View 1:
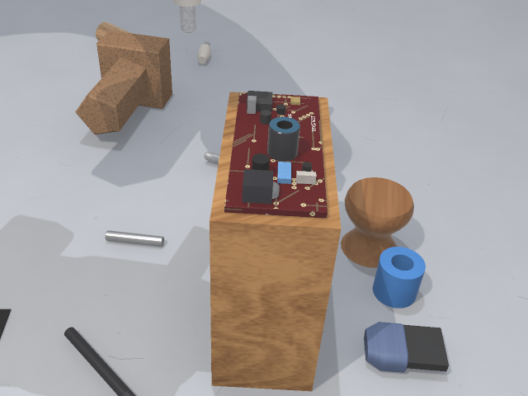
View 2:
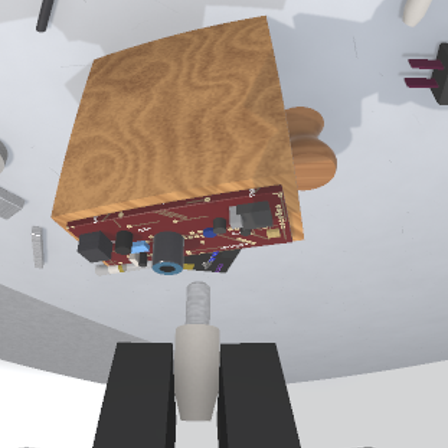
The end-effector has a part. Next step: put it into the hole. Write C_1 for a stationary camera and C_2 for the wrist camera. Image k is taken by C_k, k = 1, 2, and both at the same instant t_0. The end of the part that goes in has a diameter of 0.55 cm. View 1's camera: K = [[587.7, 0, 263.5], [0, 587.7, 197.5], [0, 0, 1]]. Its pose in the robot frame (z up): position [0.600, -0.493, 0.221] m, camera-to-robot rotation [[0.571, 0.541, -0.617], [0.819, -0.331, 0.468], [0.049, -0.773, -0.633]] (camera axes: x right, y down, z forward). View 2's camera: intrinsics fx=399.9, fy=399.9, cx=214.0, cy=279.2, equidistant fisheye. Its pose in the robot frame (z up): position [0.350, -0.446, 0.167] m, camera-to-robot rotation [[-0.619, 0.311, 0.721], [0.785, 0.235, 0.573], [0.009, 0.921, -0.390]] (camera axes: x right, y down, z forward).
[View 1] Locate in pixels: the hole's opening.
(284, 124)
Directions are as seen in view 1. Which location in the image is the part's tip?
(188, 30)
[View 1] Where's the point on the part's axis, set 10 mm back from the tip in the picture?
(187, 3)
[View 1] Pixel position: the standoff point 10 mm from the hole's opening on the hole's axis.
(286, 100)
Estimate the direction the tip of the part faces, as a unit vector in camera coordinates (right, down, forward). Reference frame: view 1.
[-0.04, 0.76, 0.64]
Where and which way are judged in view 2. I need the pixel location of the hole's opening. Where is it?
(167, 268)
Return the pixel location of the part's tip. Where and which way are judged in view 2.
(198, 284)
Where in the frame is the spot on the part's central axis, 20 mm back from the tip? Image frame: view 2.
(196, 369)
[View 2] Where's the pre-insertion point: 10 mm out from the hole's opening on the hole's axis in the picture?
(166, 295)
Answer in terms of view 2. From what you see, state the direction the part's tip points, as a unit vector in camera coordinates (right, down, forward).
[0.01, -0.92, 0.39]
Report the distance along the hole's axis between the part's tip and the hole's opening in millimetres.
23.1 mm
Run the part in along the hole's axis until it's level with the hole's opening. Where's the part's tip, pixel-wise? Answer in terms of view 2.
(199, 201)
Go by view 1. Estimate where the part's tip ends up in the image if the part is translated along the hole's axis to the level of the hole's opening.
(190, 87)
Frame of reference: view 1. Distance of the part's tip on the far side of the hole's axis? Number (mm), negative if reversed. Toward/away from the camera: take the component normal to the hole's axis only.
25.1
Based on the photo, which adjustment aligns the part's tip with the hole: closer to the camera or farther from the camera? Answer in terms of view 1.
closer
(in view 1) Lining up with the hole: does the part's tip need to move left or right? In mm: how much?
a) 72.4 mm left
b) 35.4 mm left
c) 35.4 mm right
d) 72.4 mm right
c
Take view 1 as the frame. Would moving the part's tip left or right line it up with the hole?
right
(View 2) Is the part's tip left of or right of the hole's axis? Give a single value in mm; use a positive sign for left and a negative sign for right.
-8.9
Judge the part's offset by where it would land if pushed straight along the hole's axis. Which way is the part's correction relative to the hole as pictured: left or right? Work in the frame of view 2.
Left
